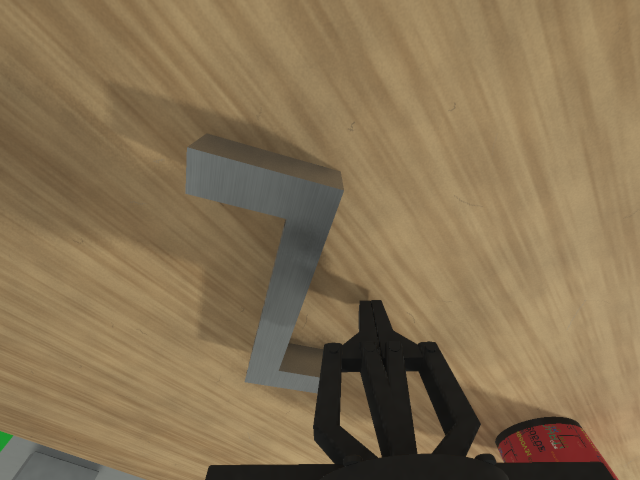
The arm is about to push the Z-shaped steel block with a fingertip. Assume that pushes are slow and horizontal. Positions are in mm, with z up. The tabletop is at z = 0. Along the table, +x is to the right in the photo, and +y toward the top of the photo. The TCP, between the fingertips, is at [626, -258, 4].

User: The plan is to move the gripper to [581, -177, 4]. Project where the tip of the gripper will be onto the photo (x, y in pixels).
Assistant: [265, 148]

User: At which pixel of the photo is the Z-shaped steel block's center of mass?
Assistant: [283, 295]

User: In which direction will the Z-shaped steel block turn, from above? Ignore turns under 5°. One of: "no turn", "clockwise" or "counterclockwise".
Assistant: counterclockwise
